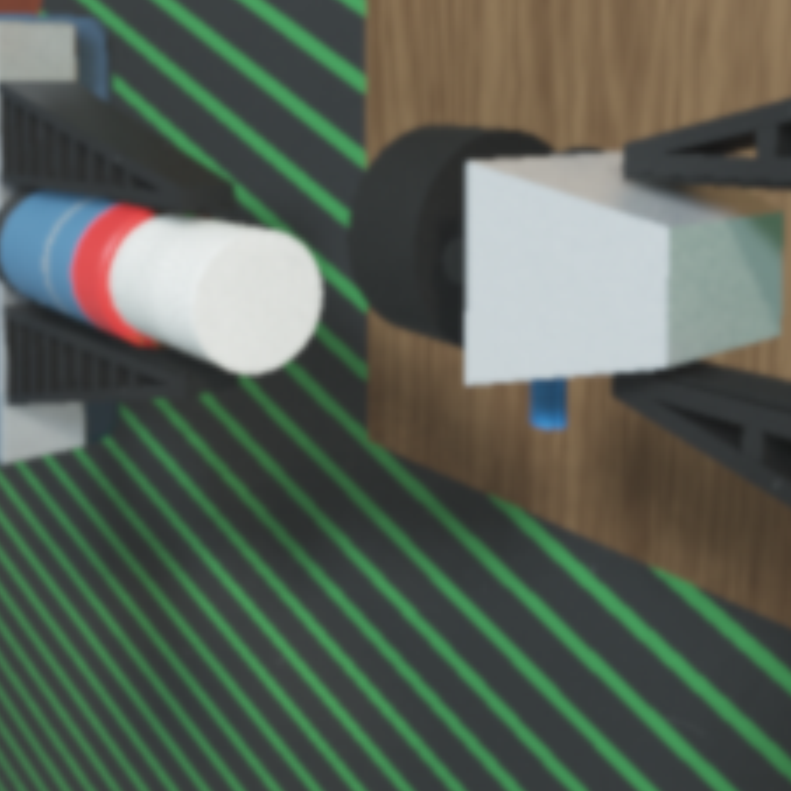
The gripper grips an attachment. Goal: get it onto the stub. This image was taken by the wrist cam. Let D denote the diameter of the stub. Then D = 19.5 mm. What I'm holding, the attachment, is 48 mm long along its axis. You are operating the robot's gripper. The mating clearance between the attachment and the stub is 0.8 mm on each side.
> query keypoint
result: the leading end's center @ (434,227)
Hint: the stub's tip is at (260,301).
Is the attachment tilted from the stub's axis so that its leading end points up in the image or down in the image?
Up
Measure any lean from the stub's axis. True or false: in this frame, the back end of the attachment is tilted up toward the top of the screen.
False
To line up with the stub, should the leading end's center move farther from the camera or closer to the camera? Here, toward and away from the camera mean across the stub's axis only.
Closer
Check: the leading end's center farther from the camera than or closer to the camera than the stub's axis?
Farther
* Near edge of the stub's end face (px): (195,290)
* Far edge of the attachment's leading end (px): (508,246)
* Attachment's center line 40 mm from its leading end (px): (665,272)
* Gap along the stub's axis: 17.8 mm
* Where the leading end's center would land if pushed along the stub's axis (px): (360,217)
